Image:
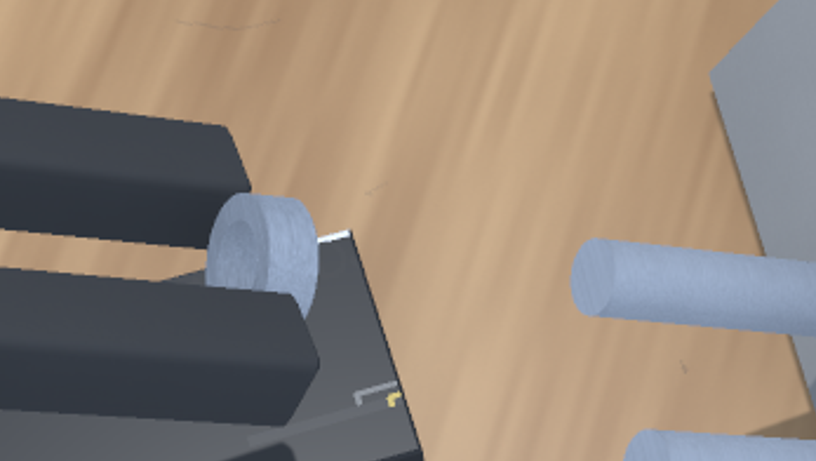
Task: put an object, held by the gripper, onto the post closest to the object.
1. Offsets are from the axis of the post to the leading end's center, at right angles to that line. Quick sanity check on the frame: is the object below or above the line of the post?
Below
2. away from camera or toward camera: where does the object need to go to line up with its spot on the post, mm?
toward camera, 5.1 mm
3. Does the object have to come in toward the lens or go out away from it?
in
